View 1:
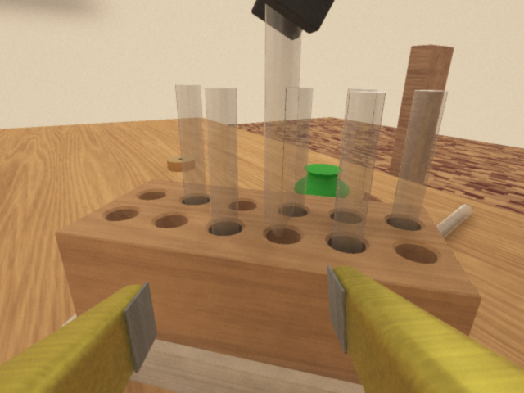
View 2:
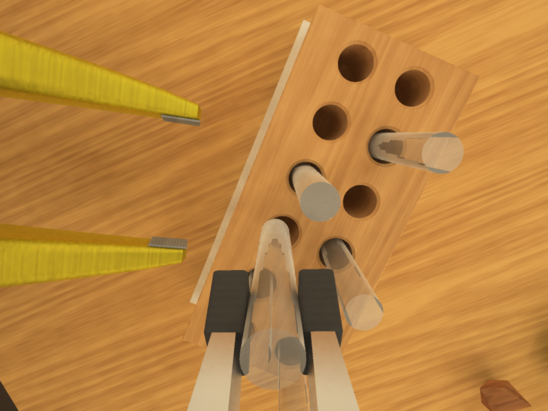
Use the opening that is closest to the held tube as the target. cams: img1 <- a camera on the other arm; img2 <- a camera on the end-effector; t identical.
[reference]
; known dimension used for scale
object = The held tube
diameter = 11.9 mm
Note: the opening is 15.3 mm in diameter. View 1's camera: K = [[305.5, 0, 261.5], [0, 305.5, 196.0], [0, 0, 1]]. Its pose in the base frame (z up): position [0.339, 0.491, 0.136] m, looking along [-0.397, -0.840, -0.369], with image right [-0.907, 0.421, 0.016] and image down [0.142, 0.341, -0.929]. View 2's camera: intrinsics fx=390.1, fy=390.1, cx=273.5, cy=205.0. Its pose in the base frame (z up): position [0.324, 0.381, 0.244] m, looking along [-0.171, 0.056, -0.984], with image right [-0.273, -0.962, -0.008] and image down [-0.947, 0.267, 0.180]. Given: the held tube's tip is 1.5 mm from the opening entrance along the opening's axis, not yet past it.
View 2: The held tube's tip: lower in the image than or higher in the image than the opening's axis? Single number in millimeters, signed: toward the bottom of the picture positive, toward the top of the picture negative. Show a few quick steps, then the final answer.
Tip at [275, 227], opening at [282, 233]
Gap along the axis ≈ 1.5 mm
Pushed straight in, it lands at [275, 226]
Its miss has a component of 6.8 px toward the top of the picture
Scale that way ≈ 2.15 px/mm
Offset = 6.8 / 2.15 = 3.2 mm
So: -3.2
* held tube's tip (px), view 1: [278, 234]
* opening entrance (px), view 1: [283, 233]
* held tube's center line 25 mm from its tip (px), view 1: [279, 177]
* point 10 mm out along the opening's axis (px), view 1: [284, 212]
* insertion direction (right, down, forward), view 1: [-0.02, 0.93, 0.37]
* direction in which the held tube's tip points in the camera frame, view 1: [0.00, 0.93, 0.37]
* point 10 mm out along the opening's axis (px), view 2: [282, 238]
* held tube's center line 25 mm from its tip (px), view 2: [274, 241]
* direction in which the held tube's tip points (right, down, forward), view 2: [0.01, -0.17, 0.99]
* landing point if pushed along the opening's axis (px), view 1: [277, 237]
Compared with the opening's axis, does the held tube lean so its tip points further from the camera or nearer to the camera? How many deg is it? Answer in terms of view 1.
0 deg
